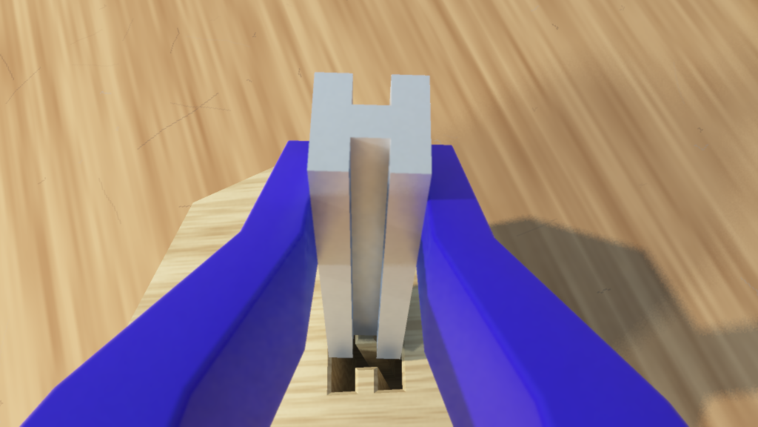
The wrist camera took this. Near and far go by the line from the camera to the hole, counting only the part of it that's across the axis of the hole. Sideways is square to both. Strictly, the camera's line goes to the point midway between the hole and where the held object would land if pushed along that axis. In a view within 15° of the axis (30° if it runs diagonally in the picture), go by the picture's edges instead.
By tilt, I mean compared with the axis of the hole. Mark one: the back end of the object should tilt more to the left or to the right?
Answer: left
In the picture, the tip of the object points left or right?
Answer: left
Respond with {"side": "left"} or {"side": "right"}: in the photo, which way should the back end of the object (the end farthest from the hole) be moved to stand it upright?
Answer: {"side": "left"}
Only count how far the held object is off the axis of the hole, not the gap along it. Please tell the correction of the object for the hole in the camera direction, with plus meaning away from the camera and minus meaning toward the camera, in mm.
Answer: -4 mm
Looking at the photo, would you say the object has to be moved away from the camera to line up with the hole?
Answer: No
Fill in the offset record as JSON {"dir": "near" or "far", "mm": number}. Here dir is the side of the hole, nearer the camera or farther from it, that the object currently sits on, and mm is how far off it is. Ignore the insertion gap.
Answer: {"dir": "far", "mm": 4}
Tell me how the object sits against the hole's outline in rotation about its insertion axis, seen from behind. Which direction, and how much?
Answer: Clockwise, 2 degrees
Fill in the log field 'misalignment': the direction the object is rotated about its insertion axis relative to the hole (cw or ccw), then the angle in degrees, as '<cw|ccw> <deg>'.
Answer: cw 2
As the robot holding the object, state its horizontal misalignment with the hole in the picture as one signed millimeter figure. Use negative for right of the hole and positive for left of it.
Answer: -3 mm
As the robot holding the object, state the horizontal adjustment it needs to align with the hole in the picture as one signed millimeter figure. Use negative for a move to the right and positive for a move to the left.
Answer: +3 mm
